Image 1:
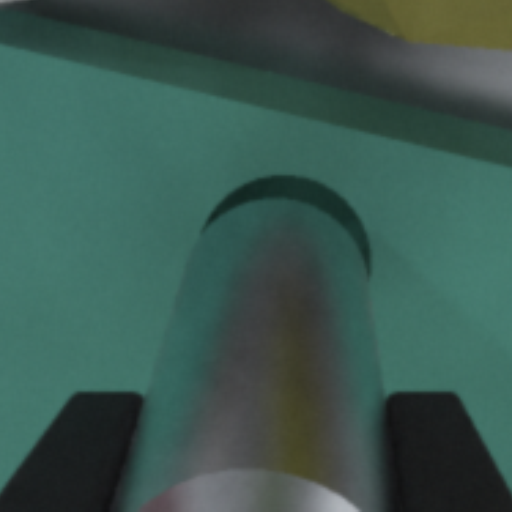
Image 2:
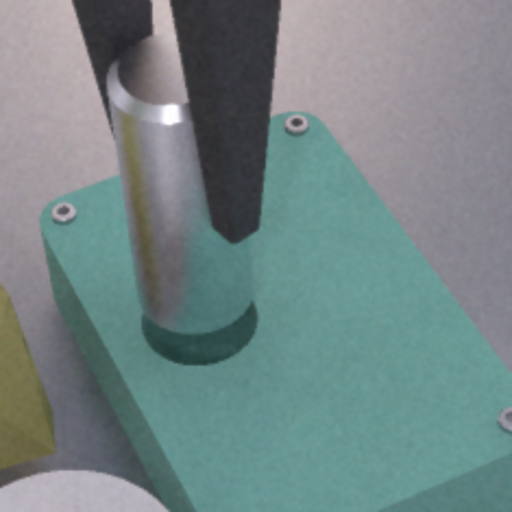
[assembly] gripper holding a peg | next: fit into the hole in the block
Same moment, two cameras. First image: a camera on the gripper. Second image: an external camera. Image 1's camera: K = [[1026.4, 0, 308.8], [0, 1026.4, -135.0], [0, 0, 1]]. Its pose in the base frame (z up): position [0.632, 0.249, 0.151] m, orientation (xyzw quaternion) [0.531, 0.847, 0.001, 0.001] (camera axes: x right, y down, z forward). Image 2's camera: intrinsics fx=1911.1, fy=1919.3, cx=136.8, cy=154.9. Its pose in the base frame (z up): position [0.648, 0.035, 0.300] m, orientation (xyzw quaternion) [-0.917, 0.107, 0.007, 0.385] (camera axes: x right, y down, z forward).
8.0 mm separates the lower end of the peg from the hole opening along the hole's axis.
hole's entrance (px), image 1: [283, 262]
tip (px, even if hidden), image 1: [275, 284]
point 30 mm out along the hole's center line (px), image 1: [275, 383]
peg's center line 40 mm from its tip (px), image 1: [259, 492]
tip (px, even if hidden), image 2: [196, 295]
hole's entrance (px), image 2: [199, 319]
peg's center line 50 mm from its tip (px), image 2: [174, 100]
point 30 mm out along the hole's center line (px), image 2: [187, 211]
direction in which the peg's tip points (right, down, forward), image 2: [0.10, 0.70, 0.70]
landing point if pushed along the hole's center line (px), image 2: [199, 323]
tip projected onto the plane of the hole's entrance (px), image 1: [277, 258]
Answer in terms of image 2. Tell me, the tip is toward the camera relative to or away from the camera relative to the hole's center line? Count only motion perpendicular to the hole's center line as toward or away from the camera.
toward
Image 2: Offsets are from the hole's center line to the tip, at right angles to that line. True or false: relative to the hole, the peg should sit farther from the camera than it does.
True
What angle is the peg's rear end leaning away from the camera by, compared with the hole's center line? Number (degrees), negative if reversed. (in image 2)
0
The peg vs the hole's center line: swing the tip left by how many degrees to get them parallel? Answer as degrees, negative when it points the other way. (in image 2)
0
